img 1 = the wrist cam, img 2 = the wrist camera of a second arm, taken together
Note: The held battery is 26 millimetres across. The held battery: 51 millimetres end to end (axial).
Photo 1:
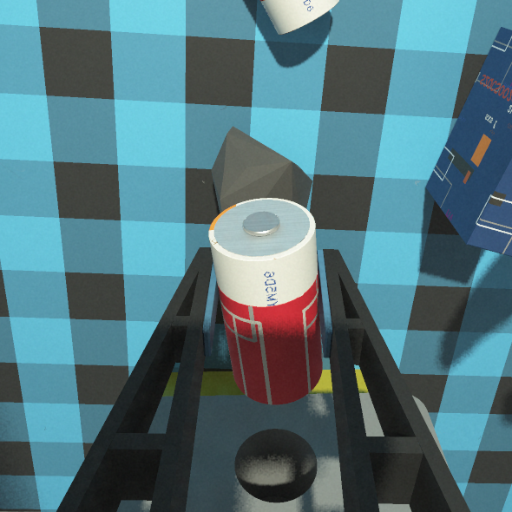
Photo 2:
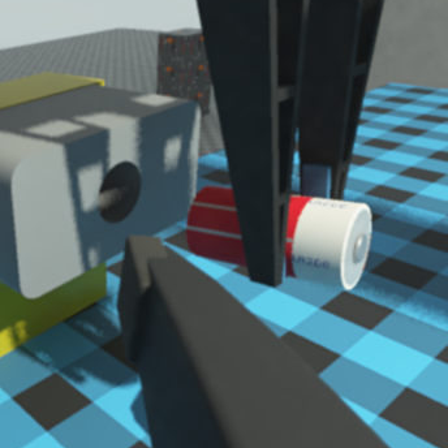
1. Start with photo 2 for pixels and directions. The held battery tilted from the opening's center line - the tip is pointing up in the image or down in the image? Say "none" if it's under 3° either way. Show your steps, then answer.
Tip at [204, 221]
50 mm back along its center line: [358, 247]
If it were straight, that would be at [349, 270]
The difference has a component of 24.3 px up in the image
At about 3.39 px/mm, that's 24.3 / 3.39 = 7.2 mm
Its tail end leans asin(7.2 / 50) = 8° that way, so its tip points down in the image
So: Down
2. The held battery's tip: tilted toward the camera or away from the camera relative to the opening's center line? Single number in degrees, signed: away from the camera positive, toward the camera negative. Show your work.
If it were straight, the held battery would be seen about 61° from end-on
It's seen about 63° from end-on
Its tail end leans 63 - 61 = 2° away from the camera, so its tip points toward the camera
So: -2
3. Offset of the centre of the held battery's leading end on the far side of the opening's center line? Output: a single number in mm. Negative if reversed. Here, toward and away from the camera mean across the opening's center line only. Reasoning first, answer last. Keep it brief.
Photo 2: tip at [204, 221], opening at [120, 192]
Photo 1: tip at [277, 366], opening at [275, 463]
Let g be the gap along the axis, d the offset away from photo 2's camera, and s the offset downward in photo 2
s ≈ 0.0 mm
In photo 2 it looks 31.6 mm out along the axis: 0.79 g + 0.61 d = 31.6
In photo 1 it looks 0.0 mm across the axis (right is positive): -0.9 d + 0.44 s = 0.0
Solving: g = 40.0 mm, d = 0.0 mm
So: 0.0
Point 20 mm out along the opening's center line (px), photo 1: [276, 417]
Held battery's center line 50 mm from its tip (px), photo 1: [261, 225]
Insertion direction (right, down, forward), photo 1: [-0.01, 0.91, 0.40]
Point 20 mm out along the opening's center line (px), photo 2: [159, 205]
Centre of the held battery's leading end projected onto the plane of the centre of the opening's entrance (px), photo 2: [120, 192]
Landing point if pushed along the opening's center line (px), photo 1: [275, 463]
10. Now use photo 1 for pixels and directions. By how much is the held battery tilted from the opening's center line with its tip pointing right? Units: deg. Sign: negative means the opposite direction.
5
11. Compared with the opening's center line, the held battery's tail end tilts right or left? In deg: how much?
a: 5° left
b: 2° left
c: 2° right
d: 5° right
a
